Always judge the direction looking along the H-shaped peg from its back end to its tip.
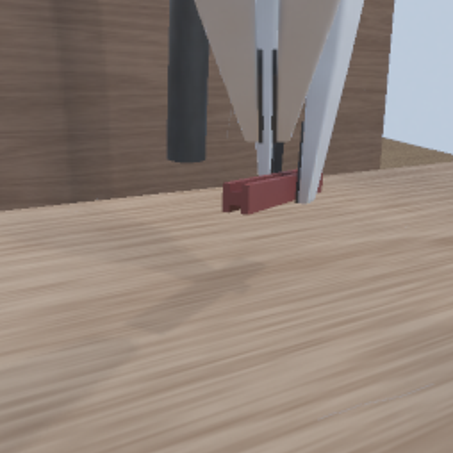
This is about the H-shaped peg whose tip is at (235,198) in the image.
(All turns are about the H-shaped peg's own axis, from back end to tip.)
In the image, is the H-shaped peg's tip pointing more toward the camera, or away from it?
Toward
